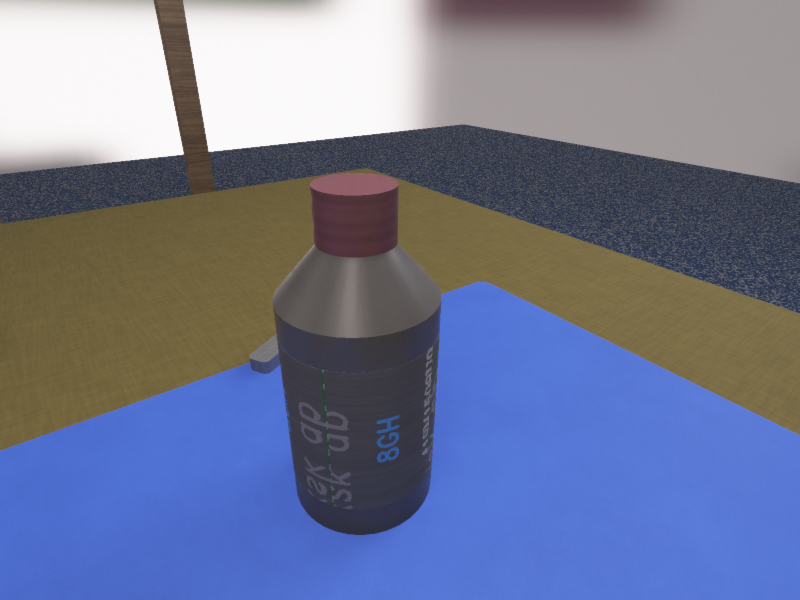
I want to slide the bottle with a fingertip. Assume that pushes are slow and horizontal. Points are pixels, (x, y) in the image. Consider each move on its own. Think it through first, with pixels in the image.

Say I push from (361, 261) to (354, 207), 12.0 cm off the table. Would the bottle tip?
Center of mass: (360, 377)
The push is 12.0 cm up, and the edge of the base is 3.0 cm past the center of mass.
Tipping takes table friction over about 0.2, and most tables have more.
Answer: Yes.

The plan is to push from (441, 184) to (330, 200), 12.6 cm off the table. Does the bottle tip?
Center of mass: (360, 377)
The push is 12.6 cm up, and the edge of the base is 3.0 cm past the center of mass.
Tipping takes table friction over about 0.2, and most tables have more.
Answer: Yes
